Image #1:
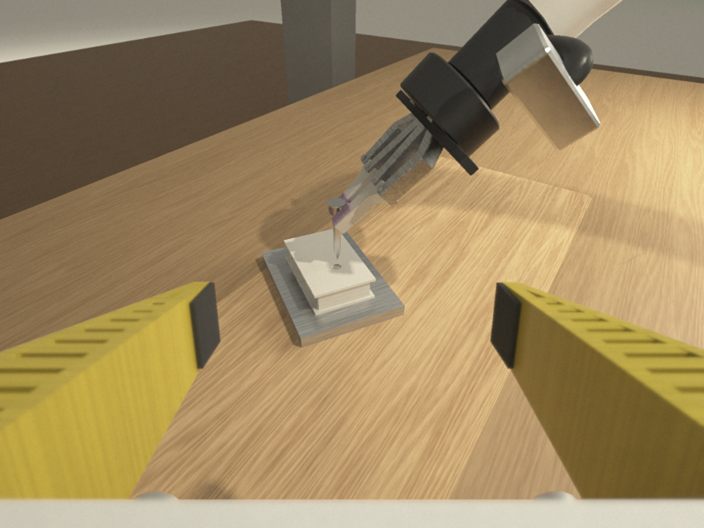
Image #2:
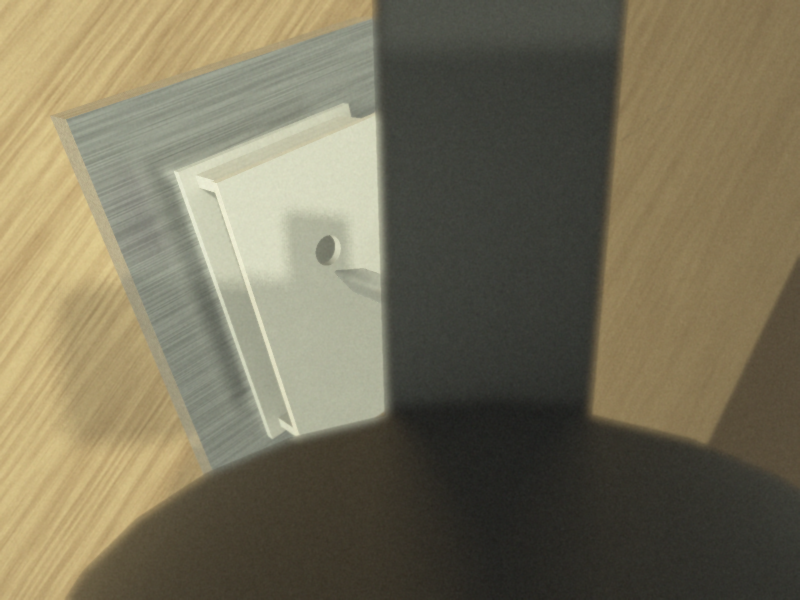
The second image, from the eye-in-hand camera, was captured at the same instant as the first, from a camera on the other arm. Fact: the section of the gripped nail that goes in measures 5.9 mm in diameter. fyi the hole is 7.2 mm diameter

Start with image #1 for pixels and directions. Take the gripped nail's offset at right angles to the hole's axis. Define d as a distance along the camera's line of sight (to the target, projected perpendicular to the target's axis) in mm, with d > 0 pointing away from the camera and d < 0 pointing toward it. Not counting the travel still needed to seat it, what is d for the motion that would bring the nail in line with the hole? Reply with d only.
-4.0
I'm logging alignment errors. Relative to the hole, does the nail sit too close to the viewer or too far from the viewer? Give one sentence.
It sits too far from the viewer.
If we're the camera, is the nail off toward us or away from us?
away from us
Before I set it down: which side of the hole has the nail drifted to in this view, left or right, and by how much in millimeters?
Right, 0.8 millimeters
